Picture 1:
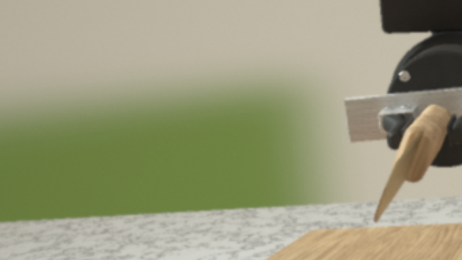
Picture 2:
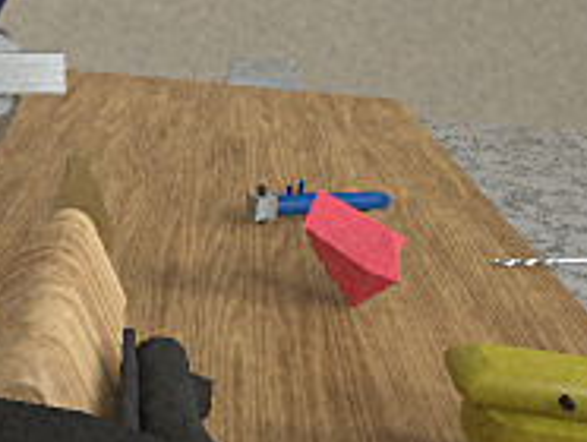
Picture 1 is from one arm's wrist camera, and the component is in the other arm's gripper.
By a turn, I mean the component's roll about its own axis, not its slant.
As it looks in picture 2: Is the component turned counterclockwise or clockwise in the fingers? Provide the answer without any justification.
Counterclockwise
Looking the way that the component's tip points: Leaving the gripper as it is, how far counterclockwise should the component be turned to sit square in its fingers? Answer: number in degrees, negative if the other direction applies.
-28
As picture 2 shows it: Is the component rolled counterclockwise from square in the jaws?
Yes
